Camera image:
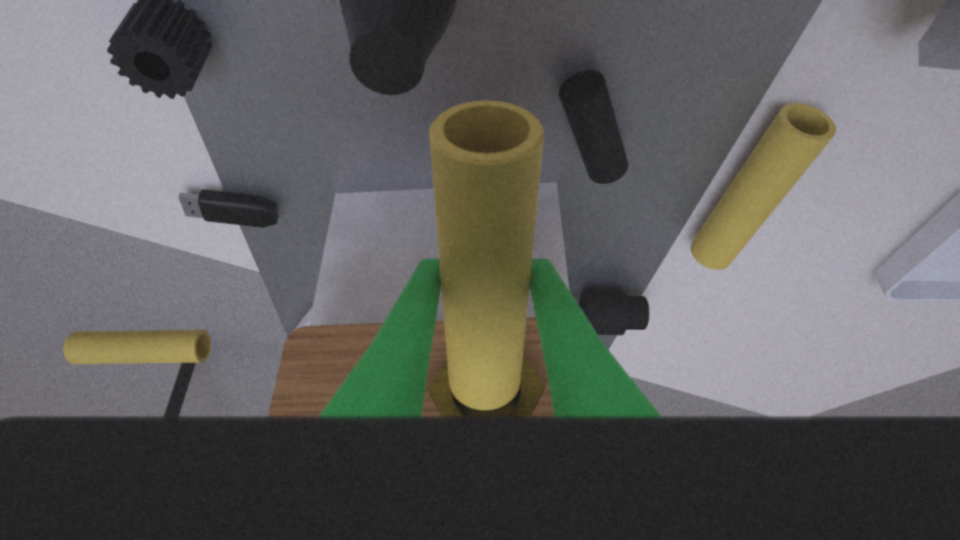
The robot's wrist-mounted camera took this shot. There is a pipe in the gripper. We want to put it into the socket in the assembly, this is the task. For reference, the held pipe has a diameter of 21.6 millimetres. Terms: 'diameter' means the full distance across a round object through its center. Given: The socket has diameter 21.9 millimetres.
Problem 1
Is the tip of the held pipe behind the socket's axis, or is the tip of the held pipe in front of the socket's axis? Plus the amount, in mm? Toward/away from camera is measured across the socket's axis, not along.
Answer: 0 mm
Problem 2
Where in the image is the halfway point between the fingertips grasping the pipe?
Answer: (485, 266)
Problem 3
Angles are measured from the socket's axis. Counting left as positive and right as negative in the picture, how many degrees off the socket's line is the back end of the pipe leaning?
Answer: -4.8°
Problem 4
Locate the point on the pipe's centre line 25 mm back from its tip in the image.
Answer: (485, 326)
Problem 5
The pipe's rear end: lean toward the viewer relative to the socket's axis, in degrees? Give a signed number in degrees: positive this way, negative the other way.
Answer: -8.0
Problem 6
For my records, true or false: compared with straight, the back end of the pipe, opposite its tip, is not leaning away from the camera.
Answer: False
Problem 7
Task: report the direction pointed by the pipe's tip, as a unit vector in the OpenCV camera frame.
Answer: [0.00, 0.69, 0.72]
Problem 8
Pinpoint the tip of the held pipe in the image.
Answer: (484, 377)
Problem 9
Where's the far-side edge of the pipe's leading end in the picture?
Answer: (479, 348)
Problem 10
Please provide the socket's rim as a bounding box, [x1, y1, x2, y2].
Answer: [451, 355, 521, 421]
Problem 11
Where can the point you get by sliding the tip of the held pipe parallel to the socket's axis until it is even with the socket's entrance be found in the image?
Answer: (486, 387)
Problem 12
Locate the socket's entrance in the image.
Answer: (486, 387)
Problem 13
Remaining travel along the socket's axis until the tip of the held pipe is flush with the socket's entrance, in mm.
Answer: 7 mm
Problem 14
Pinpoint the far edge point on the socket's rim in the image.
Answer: (481, 356)
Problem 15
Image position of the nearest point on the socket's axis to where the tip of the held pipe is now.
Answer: (484, 377)
